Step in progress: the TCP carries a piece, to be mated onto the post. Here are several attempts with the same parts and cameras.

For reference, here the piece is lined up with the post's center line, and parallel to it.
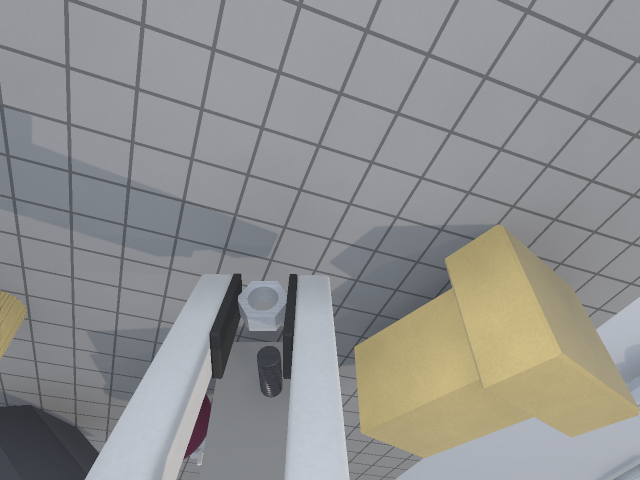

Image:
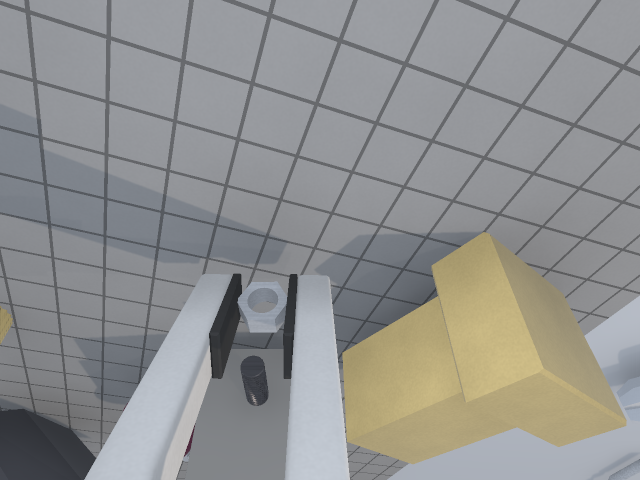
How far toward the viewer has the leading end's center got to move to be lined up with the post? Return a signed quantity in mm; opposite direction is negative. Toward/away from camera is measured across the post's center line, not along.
+2.3
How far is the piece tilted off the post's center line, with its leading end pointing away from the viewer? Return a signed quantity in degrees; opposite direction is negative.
+2
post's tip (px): (252, 365)
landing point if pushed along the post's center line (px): (270, 355)
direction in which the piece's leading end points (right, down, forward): [0.00, 0.68, 0.73]

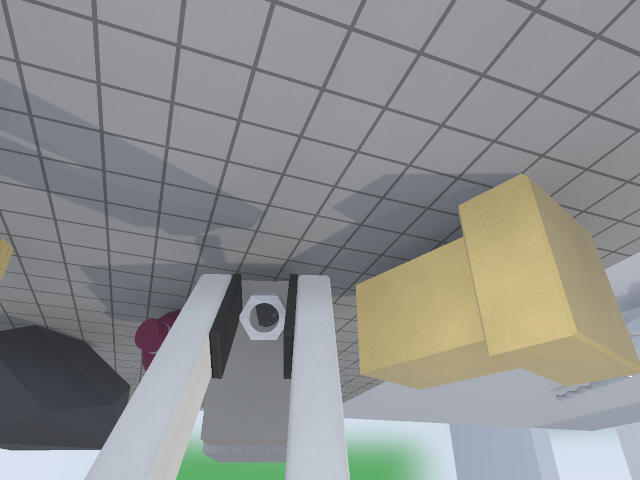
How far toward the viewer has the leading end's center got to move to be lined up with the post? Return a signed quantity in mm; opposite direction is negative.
-3.7
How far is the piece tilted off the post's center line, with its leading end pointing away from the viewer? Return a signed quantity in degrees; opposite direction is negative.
+34
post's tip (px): (267, 306)
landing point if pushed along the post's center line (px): (266, 317)
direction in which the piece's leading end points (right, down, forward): [-0.04, -0.05, 1.00]

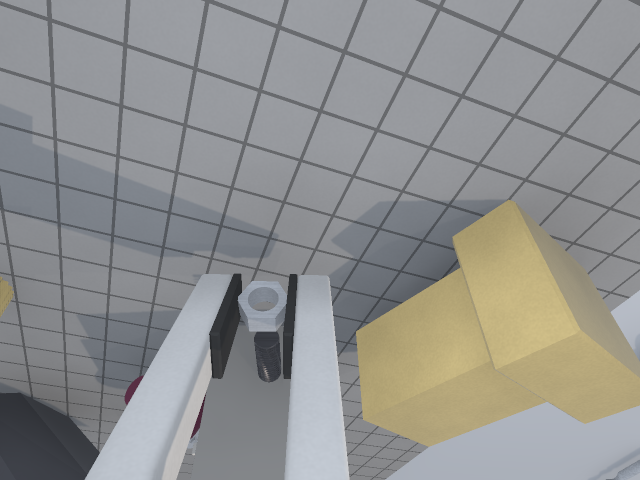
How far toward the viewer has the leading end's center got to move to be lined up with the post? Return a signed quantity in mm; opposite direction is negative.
+0.3
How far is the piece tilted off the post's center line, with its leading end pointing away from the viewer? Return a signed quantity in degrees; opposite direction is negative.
+1
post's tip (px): (266, 337)
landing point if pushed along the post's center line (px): (266, 336)
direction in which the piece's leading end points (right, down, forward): [-0.04, 0.71, 0.70]
